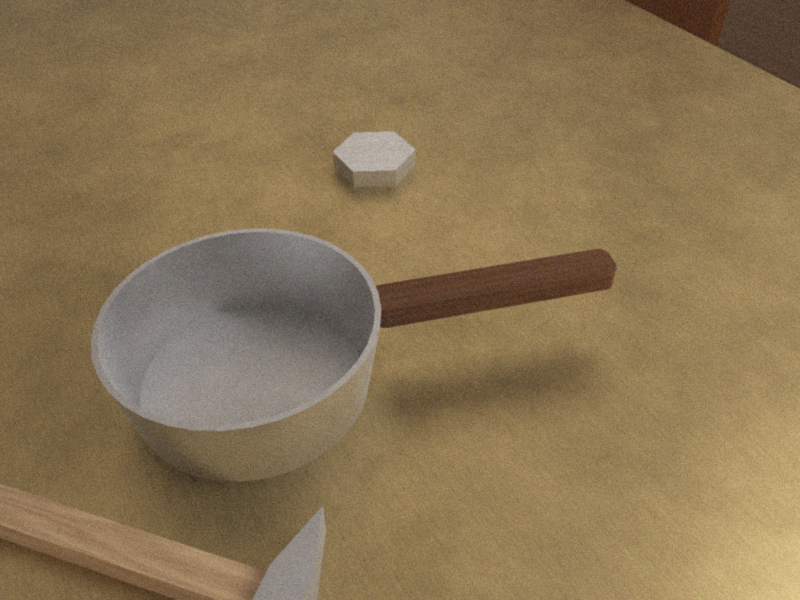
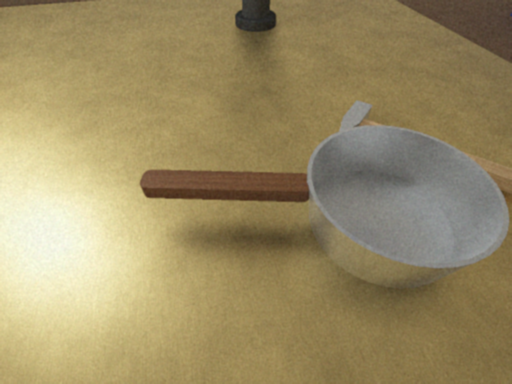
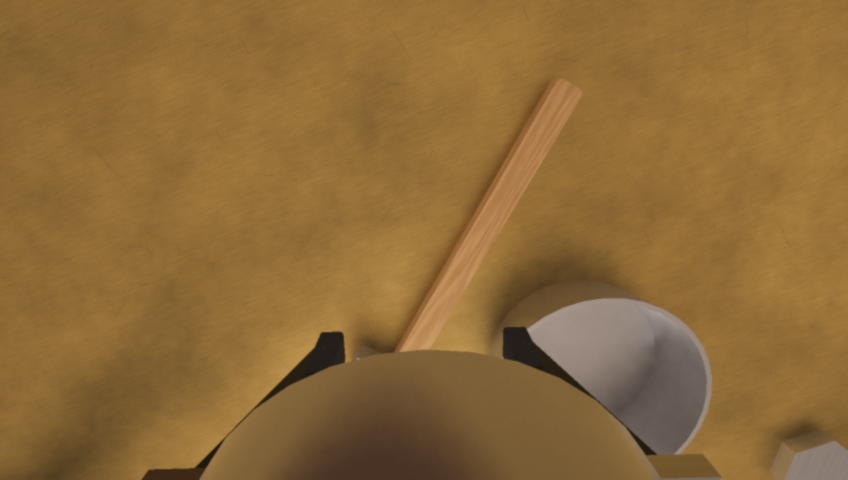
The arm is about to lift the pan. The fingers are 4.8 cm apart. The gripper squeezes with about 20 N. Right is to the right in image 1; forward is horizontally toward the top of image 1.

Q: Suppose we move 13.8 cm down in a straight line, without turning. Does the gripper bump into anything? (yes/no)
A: no
